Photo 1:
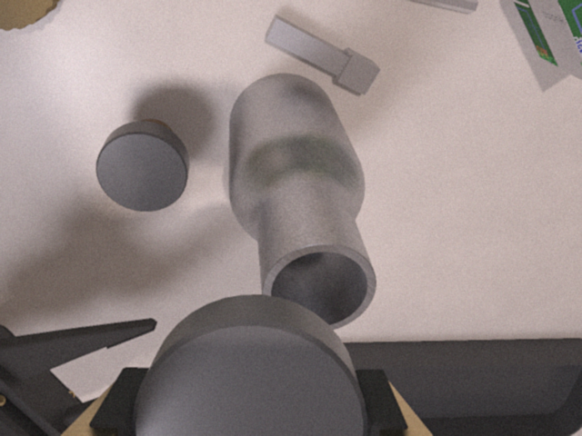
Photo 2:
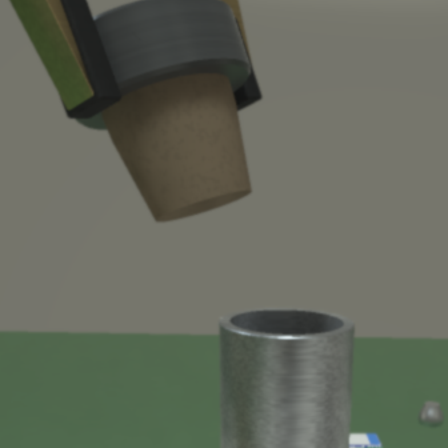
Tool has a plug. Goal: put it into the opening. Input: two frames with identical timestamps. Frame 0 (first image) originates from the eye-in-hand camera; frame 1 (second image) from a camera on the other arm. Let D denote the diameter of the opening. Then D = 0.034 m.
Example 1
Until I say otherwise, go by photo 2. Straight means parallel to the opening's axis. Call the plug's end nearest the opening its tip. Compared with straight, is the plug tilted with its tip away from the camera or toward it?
It's tilted with its tip toward the camera.
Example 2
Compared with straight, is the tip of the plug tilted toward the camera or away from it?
The tip is tilted 10° toward the camera.
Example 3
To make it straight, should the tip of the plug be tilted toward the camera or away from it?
The tip should be tilted 10° away from the camera.
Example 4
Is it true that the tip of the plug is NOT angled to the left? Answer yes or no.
yes
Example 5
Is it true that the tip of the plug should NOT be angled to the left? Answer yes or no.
no
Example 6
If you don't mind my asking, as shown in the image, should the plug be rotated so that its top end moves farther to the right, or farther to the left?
Its top end should move 19° farther to the right.
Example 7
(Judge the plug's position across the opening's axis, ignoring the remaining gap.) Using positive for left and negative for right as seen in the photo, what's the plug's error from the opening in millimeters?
+23.1 mm
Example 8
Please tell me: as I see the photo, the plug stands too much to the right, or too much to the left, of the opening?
Too much to the left
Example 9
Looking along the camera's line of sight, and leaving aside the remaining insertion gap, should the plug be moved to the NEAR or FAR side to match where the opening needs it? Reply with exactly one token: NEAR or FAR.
FAR
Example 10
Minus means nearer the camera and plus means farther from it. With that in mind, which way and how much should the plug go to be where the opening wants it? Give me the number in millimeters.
+11.3 mm
